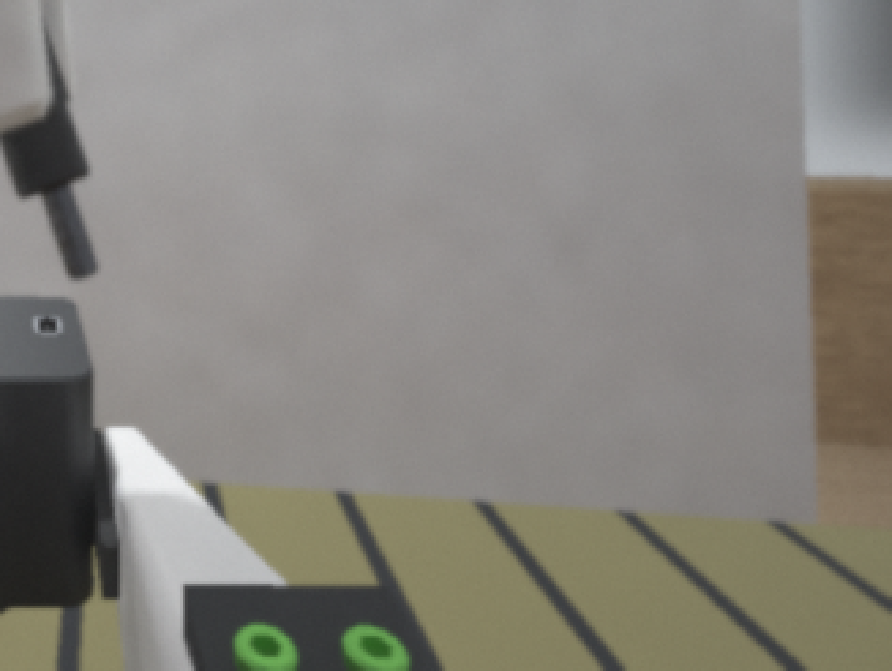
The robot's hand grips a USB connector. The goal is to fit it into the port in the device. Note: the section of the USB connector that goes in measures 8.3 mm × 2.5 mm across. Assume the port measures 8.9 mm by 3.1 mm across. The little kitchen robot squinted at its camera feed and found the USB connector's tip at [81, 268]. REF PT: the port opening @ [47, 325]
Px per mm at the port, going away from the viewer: 1.8
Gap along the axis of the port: 23.1 mm
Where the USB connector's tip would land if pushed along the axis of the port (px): [83, 580]
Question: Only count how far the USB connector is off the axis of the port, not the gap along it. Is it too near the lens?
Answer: Yes
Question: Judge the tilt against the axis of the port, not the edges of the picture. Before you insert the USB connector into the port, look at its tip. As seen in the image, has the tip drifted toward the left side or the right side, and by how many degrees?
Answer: The right side, 19.1 degrees
